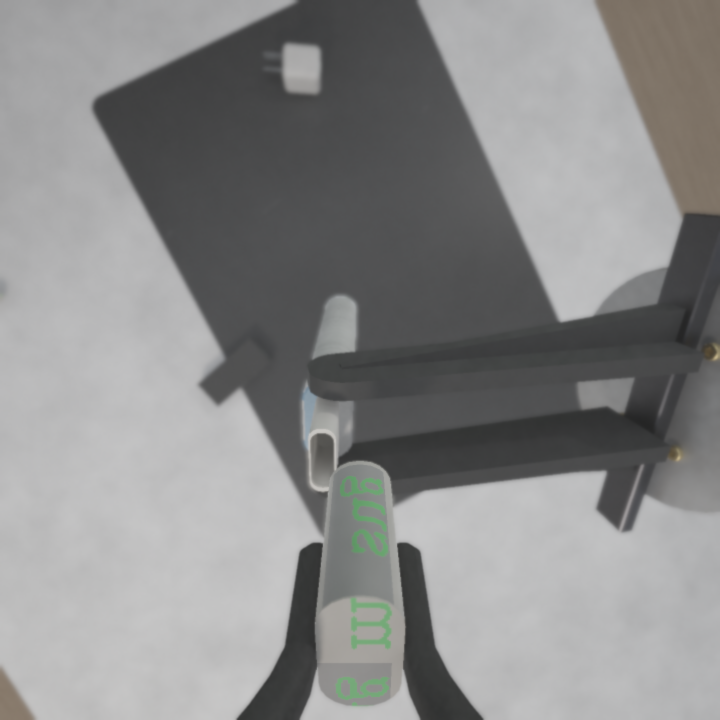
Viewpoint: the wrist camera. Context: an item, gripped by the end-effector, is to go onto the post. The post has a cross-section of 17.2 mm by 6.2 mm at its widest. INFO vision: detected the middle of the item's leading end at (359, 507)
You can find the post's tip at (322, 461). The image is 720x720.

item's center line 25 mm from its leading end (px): (360, 626)
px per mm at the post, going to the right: 4.4
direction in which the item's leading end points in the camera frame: [0.00, -0.39, 0.92]
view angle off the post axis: 36°
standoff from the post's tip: 13.2 mm
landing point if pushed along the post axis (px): (359, 467)
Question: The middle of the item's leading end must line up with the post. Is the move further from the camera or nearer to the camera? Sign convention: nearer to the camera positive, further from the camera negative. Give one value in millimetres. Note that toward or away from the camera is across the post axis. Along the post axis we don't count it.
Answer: 1.1
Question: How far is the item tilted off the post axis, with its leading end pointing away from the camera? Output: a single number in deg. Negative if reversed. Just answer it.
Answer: 0
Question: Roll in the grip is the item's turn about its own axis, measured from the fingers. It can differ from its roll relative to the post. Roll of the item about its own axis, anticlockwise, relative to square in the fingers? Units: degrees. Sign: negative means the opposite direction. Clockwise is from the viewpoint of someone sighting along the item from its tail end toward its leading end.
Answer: 0
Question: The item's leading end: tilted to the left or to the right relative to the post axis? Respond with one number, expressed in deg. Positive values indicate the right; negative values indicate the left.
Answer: 0
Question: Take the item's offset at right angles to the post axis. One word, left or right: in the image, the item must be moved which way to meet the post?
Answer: left
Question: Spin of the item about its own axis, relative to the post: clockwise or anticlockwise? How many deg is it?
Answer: anticlockwise, 1°
